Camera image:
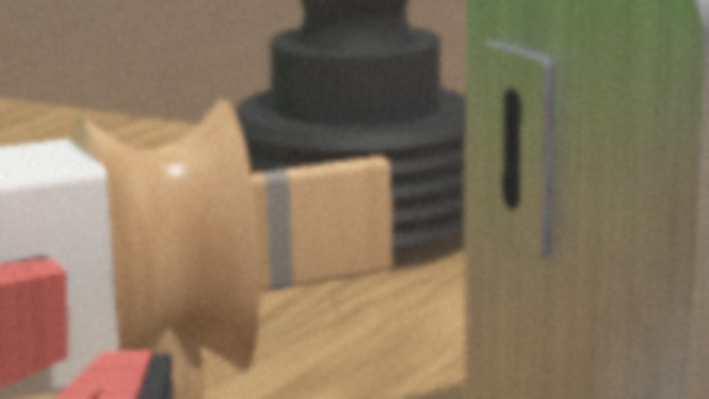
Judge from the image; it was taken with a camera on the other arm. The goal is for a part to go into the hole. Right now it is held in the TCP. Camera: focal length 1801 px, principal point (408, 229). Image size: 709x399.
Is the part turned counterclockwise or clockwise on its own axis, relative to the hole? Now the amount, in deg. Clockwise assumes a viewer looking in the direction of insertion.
Counterclockwise, 1 deg

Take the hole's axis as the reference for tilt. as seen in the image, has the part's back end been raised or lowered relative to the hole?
it's been raised.

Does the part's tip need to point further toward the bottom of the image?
No

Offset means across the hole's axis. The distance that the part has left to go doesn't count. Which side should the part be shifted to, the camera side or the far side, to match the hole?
The far side, 3 mm.

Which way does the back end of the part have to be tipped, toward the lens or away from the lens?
Toward the lens

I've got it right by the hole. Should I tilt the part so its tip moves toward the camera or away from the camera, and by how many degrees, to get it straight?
Tip away from the camera, 6°

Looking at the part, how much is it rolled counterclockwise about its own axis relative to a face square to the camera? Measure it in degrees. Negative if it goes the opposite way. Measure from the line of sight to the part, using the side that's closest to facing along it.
-18

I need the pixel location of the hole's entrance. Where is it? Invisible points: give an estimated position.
(511, 149)

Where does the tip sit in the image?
(387, 214)

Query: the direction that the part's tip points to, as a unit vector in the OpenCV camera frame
[0.90, -0.14, 0.41]

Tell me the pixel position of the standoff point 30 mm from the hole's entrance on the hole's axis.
(323, 181)

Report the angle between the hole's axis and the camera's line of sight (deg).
56 deg

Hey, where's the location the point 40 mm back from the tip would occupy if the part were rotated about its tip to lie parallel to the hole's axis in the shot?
(103, 267)

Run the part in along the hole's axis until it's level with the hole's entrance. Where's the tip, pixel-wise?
(529, 188)

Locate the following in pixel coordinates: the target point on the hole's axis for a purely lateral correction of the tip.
(369, 173)

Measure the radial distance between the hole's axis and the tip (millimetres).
6 mm
